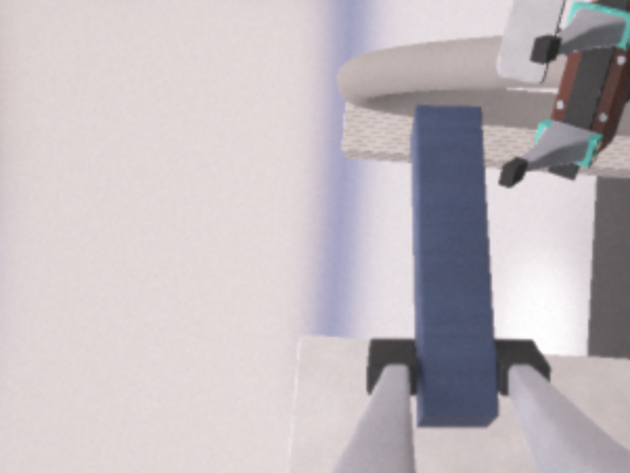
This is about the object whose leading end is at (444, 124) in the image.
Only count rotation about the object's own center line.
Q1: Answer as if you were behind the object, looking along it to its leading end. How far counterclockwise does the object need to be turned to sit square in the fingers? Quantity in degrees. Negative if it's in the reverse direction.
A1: +4

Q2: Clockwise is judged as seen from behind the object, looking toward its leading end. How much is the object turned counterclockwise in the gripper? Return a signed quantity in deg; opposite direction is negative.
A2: -4
